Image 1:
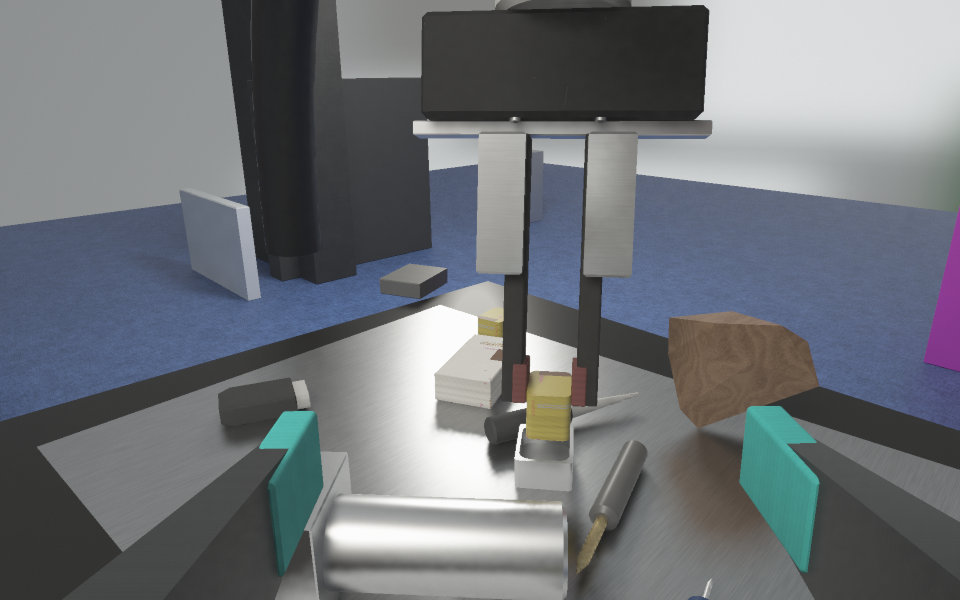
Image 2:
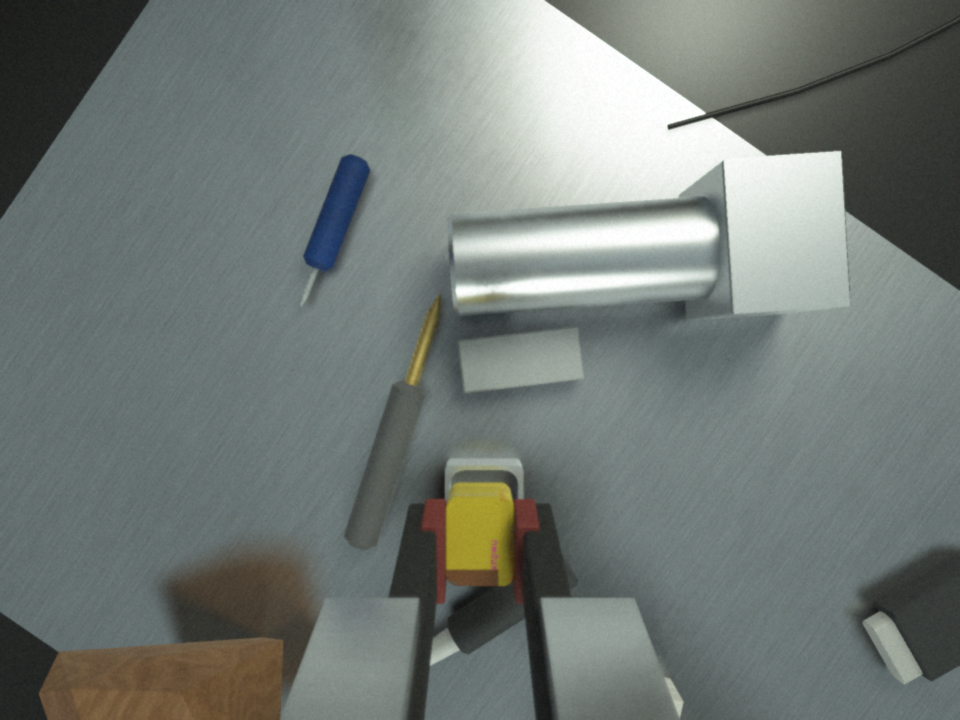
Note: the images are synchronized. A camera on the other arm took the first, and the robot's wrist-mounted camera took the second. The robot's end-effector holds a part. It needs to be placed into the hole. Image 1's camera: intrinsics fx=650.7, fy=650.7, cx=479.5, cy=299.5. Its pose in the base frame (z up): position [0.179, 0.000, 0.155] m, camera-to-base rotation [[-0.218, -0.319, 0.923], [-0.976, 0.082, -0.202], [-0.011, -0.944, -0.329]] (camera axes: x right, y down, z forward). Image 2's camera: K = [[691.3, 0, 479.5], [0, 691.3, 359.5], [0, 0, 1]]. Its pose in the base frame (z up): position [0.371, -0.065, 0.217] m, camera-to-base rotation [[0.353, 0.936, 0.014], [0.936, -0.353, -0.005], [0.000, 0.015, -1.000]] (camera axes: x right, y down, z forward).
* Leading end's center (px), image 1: [548, 426]
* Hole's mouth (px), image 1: [545, 442]
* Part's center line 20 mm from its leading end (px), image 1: [549, 385]
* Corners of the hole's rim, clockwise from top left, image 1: [523, 425], [570, 428], [569, 461], [518, 458]
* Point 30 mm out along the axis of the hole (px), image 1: [546, 381]
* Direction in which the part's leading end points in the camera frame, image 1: [0.01, 0.95, 0.32]
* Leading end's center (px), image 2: [480, 522]
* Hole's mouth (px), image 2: [484, 513]
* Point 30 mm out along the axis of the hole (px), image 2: [484, 539]
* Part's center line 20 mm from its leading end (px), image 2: [480, 541]
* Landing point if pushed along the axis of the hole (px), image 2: [479, 515]
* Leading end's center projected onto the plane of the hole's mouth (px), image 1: [548, 441]

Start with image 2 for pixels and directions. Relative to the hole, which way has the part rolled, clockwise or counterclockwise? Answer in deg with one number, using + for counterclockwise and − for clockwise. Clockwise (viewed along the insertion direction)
0

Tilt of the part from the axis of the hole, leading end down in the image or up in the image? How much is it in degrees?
Up, 1°

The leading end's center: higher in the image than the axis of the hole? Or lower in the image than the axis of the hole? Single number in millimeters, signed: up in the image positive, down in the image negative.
-1

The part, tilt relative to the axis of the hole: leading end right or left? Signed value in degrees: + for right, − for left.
0
